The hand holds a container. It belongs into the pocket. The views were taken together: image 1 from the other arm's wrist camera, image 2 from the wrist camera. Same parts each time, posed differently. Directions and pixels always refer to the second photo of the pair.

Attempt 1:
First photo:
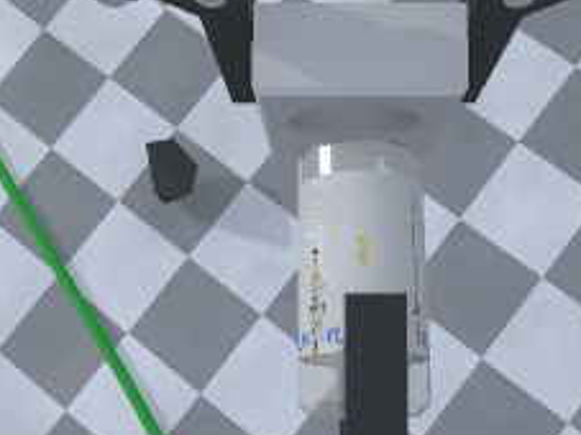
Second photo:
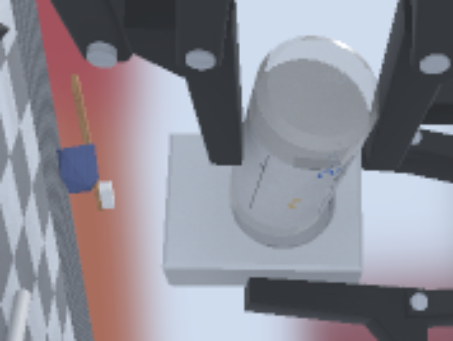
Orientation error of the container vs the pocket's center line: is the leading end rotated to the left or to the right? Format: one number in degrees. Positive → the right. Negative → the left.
-9

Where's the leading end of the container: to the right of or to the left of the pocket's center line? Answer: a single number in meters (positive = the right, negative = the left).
-0.0017

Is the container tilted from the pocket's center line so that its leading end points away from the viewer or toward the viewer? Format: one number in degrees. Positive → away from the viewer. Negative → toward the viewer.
0

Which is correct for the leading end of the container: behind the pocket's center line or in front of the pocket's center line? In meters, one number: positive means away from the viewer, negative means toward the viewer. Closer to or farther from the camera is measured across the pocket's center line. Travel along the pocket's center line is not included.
-0.0011
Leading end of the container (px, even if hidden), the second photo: (276, 192)
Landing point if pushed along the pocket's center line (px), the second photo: (276, 202)

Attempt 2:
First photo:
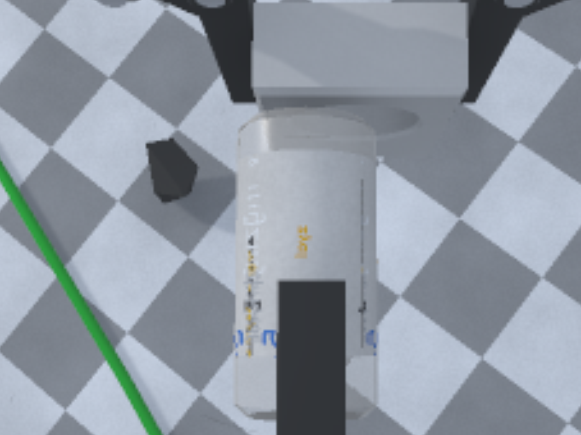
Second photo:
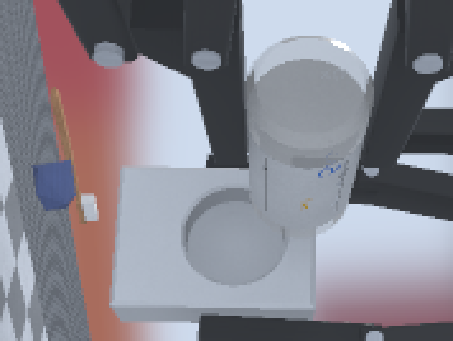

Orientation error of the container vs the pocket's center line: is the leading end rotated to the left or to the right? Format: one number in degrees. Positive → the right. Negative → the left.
0

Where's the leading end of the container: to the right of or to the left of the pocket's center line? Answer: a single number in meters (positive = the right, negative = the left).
+0.0159

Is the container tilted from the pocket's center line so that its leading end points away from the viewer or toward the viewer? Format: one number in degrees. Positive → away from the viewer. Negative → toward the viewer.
0

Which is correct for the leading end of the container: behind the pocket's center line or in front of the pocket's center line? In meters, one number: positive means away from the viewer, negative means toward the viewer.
+0.0086
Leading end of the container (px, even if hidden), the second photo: (299, 194)
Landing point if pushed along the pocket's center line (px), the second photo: (298, 201)

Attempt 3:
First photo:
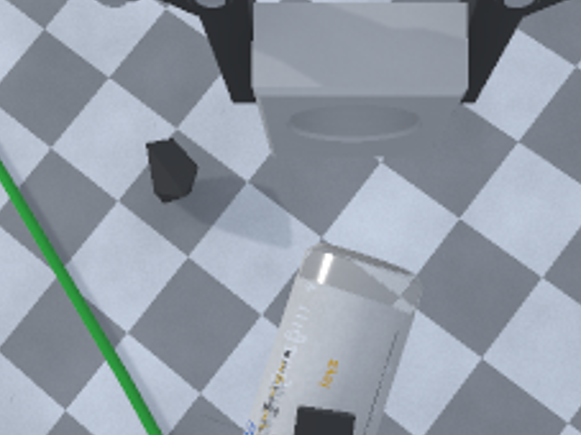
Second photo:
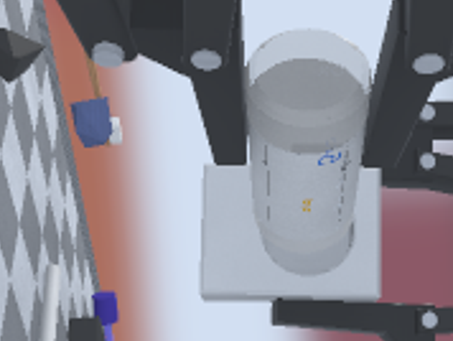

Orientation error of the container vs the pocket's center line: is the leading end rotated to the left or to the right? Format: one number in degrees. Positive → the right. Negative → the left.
+2

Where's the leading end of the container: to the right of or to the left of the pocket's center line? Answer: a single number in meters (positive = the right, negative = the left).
-0.0028

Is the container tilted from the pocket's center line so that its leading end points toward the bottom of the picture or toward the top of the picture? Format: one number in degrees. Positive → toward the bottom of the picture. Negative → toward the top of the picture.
+19

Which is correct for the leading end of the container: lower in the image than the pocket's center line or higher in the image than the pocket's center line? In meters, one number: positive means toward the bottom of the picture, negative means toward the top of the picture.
+0.0025
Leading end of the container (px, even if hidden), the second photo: (303, 214)
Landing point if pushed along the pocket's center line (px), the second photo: (298, 237)
